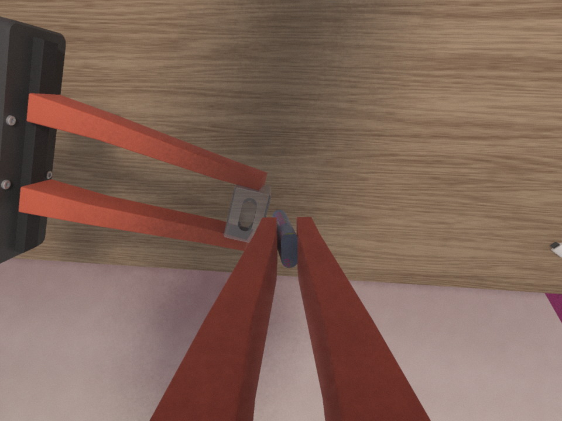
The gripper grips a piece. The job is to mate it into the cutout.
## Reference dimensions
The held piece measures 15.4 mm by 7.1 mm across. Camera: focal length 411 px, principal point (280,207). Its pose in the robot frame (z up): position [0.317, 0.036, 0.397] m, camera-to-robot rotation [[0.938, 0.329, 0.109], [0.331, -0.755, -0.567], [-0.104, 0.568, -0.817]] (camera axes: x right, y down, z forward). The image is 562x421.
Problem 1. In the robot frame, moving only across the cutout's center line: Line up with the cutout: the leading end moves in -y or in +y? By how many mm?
-y, 3.2 mm
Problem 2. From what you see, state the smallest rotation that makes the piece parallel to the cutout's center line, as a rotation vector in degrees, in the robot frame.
[3, -5, 2]
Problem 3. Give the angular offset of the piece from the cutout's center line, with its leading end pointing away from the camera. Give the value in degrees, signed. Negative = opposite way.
+1
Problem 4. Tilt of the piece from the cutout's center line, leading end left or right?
left
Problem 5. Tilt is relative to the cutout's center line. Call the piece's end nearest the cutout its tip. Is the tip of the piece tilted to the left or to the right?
The tip is tilted to the left.
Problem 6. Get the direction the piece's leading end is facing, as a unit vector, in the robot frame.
[-0.08, -0.40, -0.91]
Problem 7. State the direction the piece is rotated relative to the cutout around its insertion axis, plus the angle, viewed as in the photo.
counterclockwise, 15°
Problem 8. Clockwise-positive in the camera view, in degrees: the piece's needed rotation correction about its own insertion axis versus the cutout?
15°
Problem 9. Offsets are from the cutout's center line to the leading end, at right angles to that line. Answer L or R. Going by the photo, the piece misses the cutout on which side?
R
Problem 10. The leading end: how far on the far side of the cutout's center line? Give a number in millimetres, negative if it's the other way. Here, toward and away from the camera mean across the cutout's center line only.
+1.1
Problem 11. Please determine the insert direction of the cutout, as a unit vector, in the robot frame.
[0.00, -0.36, -0.93]
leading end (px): (279,224)
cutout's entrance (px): (247,216)
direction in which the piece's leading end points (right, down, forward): [-0.12, -0.24, 0.96]
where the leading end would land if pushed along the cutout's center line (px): (279,220)
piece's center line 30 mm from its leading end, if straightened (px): (280,246)
